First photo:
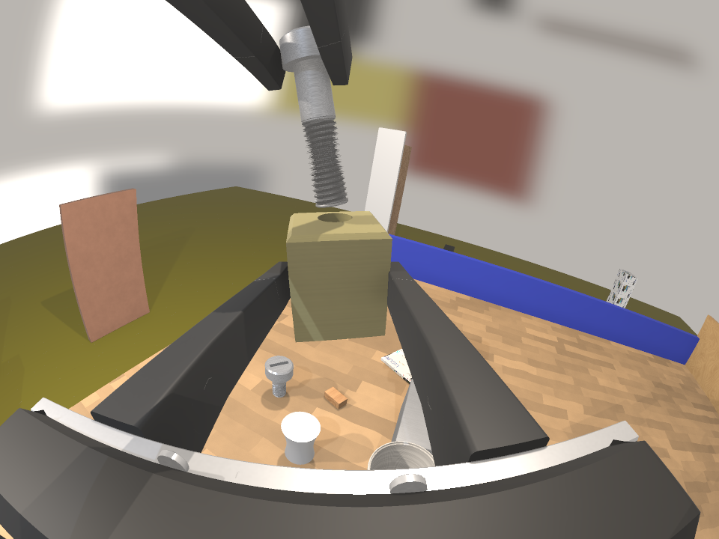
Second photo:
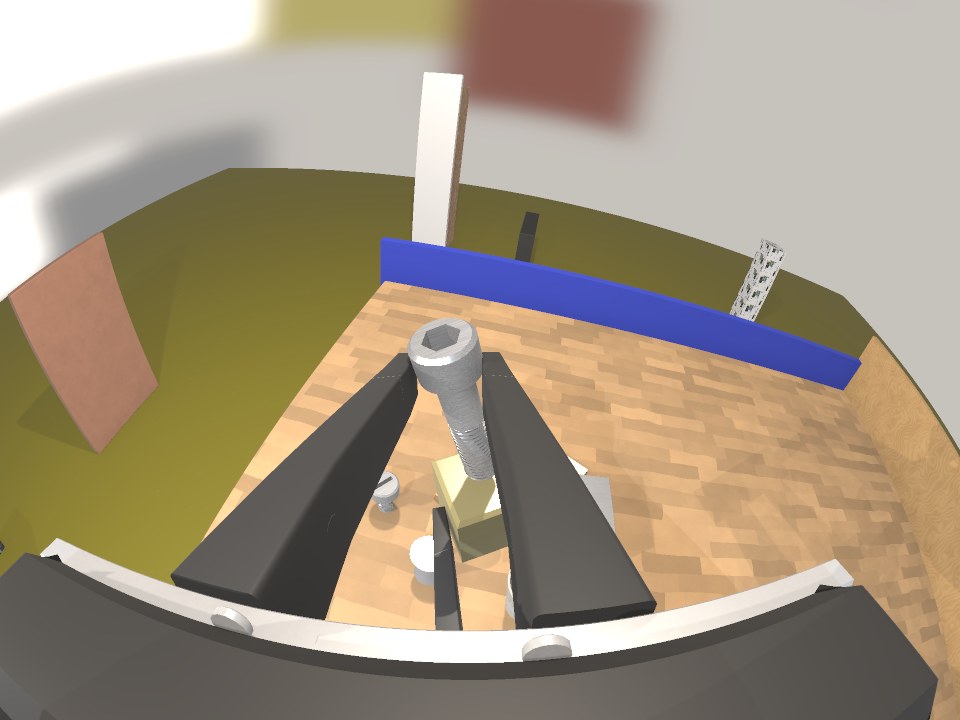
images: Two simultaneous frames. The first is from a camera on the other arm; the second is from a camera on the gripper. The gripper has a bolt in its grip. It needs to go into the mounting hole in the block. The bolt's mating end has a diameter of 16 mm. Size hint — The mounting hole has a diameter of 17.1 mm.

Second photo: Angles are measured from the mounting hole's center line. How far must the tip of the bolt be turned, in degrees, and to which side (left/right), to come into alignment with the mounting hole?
10 degrees, left

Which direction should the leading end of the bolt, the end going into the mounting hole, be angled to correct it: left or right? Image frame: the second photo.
left

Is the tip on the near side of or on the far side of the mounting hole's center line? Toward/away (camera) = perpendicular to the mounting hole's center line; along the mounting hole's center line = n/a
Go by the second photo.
Near side

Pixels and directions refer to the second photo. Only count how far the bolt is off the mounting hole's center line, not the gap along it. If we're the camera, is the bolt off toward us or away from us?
toward us

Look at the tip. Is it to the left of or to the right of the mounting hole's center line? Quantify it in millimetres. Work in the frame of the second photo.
Right, 0.4 mm

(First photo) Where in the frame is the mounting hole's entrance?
[334, 217]

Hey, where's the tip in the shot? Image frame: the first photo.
[332, 203]

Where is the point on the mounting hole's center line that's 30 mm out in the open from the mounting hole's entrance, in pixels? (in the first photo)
[335, 156]

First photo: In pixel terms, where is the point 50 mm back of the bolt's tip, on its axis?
[315, 98]

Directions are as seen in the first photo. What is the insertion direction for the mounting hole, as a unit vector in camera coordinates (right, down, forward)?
[-0.02, 0.91, 0.42]

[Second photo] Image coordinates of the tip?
[481, 468]

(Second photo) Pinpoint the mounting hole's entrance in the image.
[480, 466]

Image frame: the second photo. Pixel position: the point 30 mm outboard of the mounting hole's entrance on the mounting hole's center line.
[480, 430]

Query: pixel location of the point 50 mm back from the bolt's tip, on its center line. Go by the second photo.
[460, 400]

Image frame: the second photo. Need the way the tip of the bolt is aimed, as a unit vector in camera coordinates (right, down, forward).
[0.17, 0.73, 0.66]

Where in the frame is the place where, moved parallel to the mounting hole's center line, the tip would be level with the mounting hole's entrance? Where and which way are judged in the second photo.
[481, 476]

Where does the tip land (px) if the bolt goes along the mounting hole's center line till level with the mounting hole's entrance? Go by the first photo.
[332, 220]

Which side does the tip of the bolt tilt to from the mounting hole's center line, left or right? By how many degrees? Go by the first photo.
Right, 9°

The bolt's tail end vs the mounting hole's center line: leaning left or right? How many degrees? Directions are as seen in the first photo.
Left, 9°

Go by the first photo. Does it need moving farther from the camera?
Yes.

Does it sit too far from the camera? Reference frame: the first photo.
No.
